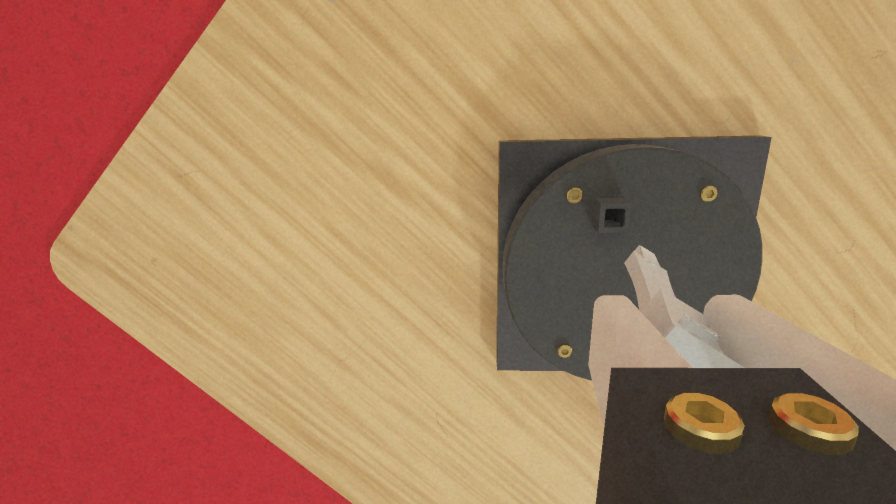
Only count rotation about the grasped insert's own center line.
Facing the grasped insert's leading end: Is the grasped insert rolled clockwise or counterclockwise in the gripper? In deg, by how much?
counterclockwise, 30.1°
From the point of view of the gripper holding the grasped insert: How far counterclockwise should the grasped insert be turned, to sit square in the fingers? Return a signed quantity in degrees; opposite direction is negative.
30.1
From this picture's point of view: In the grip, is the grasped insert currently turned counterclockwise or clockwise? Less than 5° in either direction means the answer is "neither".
clockwise
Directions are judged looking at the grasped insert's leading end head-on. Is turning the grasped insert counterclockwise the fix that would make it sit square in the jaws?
no
